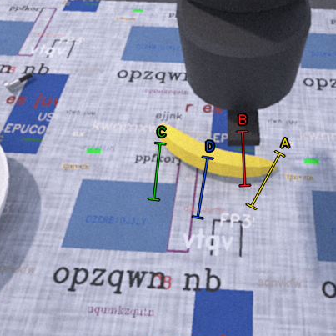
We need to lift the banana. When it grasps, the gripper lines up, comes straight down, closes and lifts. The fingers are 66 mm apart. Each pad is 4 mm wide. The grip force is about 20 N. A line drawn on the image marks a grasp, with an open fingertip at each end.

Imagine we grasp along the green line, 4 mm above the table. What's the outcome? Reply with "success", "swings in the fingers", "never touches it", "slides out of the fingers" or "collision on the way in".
collision on the way in
